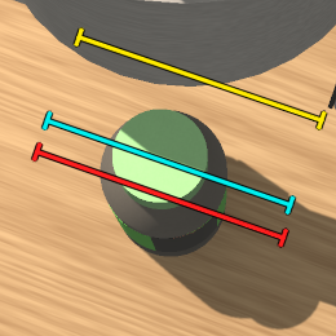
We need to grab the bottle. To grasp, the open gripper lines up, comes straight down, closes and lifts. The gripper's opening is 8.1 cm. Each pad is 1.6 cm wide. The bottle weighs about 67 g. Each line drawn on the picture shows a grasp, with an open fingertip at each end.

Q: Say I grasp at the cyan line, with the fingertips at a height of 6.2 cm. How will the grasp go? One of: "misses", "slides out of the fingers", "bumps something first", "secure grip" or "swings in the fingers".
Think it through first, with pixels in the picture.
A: Open fingertips: [47, 120] and [290, 205]
Way in: clear.
The fingers overlap it by 2.5 cm from their tips.
Width at the pads: 3.7 cm
Once gripped, the pads press on it about 30° from head-on.
Weight: about 67 g
Center of mass: [166, 183], 0.3 cm horizontally from the middle of where it's gripped
The pads can hold that.
Answer: secure grip
